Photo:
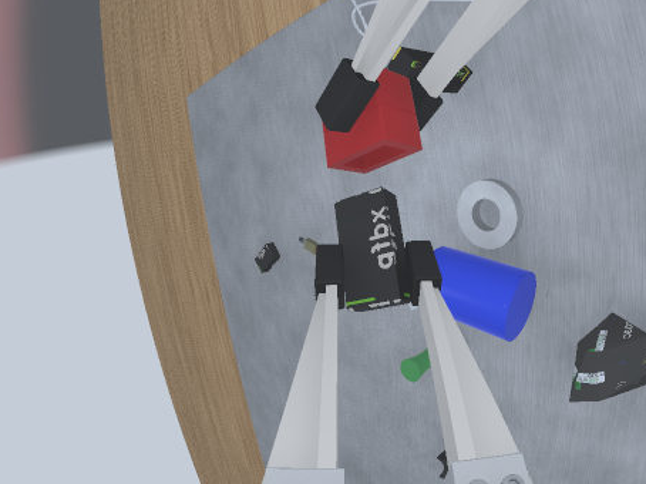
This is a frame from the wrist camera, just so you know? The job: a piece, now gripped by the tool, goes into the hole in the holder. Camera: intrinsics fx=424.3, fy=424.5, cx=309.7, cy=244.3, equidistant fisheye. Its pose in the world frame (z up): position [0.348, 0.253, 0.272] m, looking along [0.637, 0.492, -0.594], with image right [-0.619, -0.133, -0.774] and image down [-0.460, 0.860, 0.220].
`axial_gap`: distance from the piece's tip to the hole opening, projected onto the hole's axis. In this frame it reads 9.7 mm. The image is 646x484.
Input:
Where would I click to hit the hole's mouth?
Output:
[374, 158]
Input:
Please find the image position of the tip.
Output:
[364, 197]
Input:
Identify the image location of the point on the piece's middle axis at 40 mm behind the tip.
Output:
[379, 302]
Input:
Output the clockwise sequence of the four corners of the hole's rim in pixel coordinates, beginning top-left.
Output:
[341, 165], [384, 145], [408, 150], [365, 169]
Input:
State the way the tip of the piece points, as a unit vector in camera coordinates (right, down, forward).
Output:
[-0.10, -0.96, 0.26]
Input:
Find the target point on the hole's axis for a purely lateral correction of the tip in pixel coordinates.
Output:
[377, 184]
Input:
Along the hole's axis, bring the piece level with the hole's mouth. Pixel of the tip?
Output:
[361, 173]
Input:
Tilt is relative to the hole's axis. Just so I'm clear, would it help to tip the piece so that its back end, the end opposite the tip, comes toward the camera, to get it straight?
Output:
No
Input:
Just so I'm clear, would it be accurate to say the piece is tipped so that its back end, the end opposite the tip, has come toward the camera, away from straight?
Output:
Yes
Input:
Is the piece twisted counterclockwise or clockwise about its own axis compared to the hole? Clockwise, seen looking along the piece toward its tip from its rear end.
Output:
clockwise
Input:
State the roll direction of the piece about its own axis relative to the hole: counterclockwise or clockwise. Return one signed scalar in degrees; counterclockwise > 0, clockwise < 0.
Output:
-18.5
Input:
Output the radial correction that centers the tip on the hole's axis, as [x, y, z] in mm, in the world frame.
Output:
[-10.7, -10.5, 7.2]
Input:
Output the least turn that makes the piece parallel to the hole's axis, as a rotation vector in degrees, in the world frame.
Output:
[-4, -1, -6]
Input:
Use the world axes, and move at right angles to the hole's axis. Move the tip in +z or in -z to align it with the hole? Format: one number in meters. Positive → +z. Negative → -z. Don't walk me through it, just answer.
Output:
0.007
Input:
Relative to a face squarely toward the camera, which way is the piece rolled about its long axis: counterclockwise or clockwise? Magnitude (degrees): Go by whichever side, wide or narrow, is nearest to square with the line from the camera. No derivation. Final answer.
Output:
counterclockwise, 26.0 degrees
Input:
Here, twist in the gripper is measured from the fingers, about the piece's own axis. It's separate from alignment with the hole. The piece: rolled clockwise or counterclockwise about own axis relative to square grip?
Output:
counterclockwise
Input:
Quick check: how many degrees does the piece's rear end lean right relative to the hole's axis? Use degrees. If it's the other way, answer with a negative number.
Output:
1.3
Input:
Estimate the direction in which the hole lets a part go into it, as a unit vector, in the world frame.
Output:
[0.60, -0.77, -0.22]
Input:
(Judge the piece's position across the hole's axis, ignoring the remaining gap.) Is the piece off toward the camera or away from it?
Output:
away
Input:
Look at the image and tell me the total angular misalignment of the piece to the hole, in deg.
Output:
7.3 degrees
